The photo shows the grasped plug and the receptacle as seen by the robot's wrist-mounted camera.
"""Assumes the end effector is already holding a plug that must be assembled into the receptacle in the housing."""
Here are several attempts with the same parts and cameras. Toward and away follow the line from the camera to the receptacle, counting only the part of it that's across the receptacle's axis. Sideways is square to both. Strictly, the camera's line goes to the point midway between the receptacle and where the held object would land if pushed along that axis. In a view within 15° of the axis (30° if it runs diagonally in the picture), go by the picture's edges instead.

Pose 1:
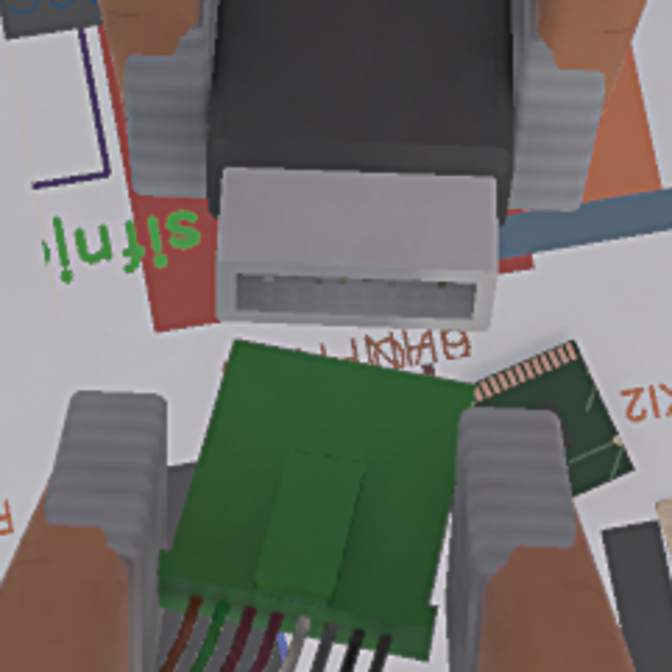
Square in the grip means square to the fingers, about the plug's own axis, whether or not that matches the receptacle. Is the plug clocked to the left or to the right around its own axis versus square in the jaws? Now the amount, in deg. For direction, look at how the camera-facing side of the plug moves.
0.1° left

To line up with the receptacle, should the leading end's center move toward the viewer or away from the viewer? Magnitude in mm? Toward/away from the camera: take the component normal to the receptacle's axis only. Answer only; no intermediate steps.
1.8 mm away

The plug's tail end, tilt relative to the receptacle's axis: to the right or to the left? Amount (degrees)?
10.4° left
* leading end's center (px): [353, 375]
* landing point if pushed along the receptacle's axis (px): [356, 282]

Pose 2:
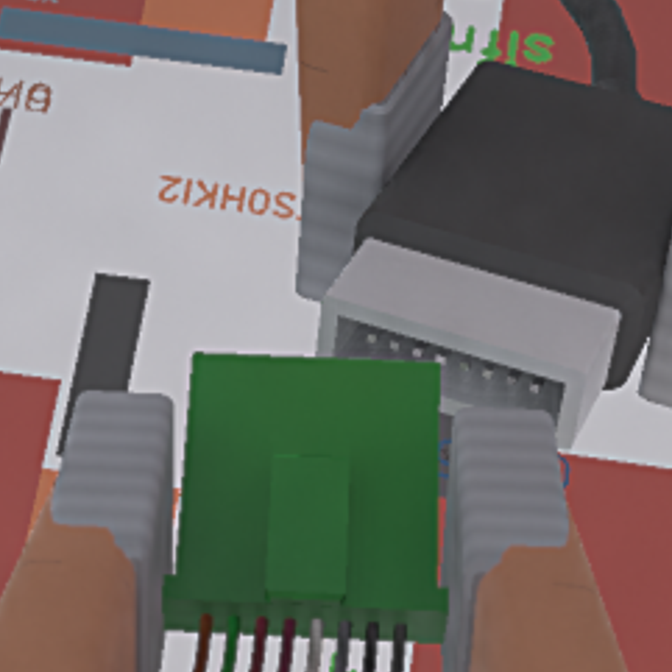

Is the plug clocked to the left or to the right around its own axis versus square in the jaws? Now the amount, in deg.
0.0°

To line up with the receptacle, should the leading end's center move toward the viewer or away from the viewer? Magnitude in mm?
0.1 mm away

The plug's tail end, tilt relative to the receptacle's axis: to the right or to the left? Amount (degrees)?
26.1° right
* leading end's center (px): [315, 371]
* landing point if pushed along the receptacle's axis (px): [357, 312]

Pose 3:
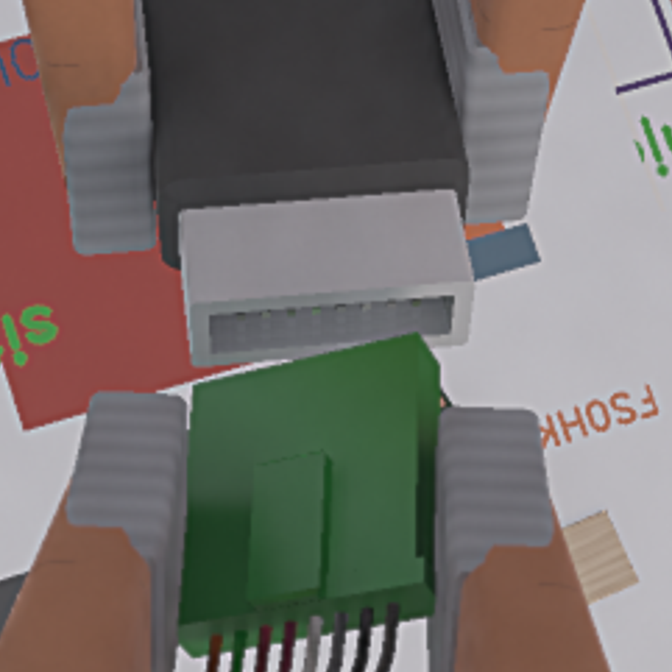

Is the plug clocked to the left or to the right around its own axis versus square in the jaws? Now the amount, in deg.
25.5° left

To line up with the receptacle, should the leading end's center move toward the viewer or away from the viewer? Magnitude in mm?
0.3 mm away

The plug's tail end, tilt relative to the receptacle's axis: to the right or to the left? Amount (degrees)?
9.3° left
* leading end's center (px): [314, 371]
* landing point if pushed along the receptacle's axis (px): [308, 326]

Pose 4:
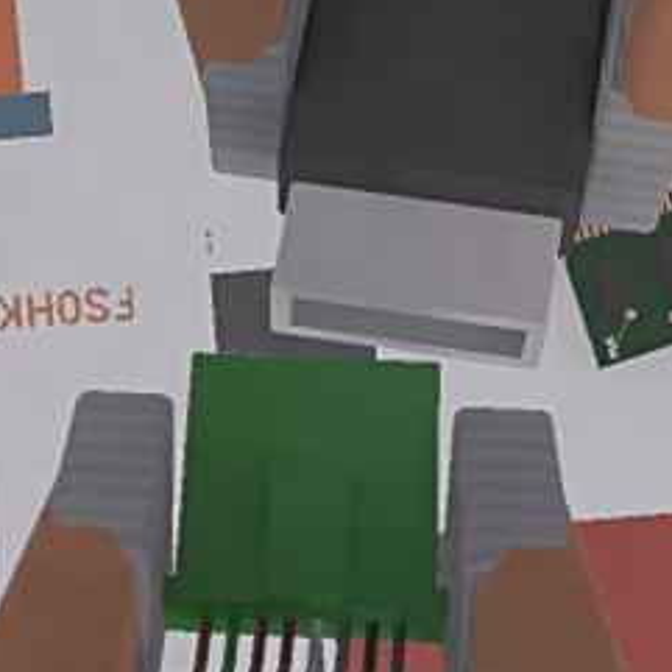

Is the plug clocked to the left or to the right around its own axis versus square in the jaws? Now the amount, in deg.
0.0°

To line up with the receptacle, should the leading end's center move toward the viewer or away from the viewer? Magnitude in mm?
5.9 mm away

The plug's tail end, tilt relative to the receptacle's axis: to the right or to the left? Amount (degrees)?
6.7° right
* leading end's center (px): [315, 371]
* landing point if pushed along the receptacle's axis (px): [332, 278]

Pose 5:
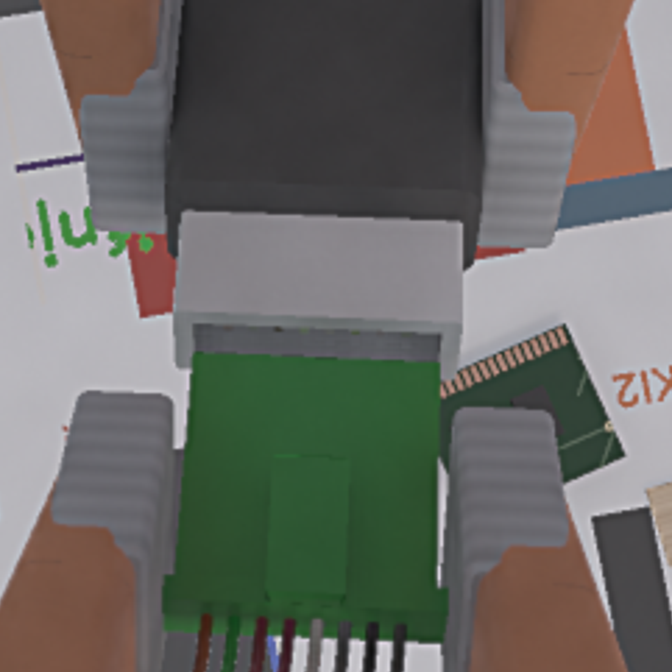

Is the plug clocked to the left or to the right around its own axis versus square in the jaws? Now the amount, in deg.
0.0°

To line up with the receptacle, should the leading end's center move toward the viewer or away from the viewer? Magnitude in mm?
0.0 mm

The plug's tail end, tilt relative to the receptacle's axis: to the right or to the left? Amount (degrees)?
0.0°
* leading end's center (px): [315, 371]
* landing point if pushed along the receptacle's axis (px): [316, 346]

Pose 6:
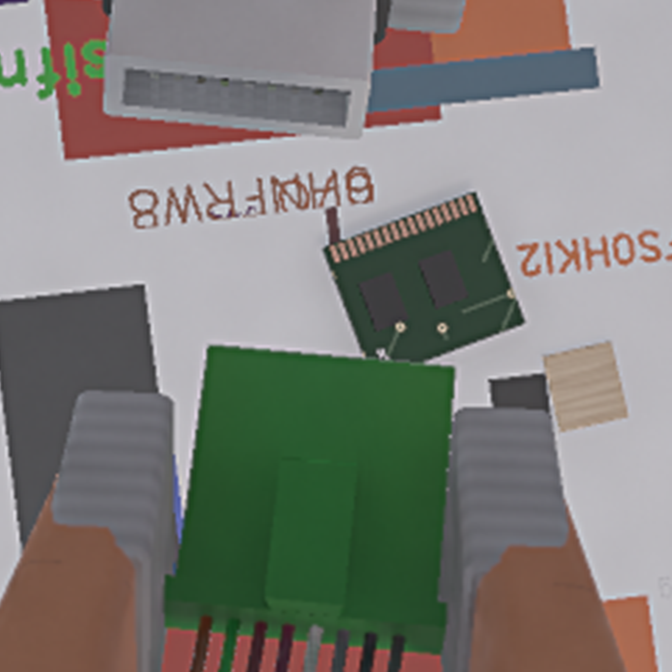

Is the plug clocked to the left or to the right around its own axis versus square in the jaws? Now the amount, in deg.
0.1° left

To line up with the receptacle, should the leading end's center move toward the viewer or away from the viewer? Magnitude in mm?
2.7 mm away

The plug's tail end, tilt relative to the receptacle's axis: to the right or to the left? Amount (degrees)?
1.7° left
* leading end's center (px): [330, 367]
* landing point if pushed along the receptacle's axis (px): [351, 86]

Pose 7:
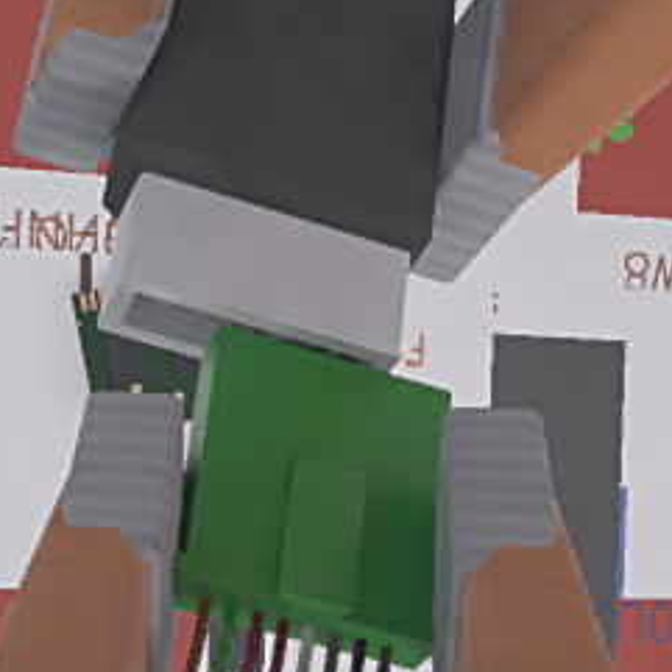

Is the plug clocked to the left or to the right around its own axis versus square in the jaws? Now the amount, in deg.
19.1° right

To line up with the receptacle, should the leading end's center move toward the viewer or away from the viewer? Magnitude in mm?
1.9 mm toward

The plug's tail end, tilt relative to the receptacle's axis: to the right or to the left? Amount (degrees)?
0.4° right
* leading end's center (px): [327, 369]
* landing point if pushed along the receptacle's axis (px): [328, 367]

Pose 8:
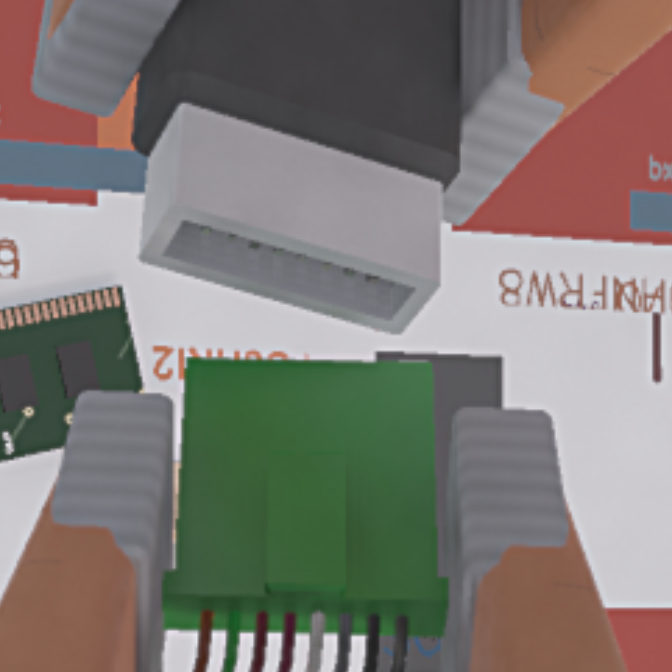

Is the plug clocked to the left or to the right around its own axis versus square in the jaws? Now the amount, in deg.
0.0°

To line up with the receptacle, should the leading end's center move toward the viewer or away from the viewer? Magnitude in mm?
6.0 mm toward

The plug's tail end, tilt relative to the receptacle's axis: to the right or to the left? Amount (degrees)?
1.4° right
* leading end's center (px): [308, 374]
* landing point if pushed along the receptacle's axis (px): [310, 319]
